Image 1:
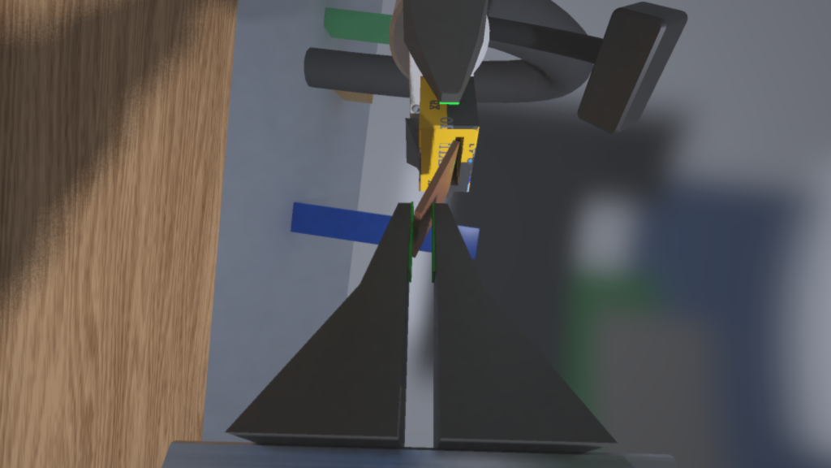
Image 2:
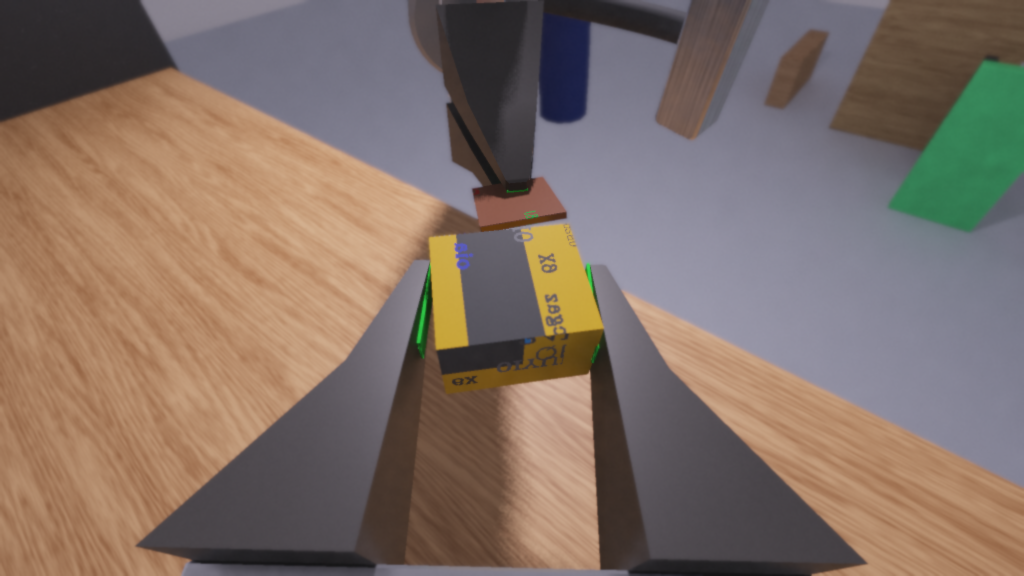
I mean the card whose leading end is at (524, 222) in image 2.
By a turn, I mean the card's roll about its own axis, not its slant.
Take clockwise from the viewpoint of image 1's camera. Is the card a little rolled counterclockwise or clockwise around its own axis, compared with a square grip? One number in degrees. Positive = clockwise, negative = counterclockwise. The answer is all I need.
5
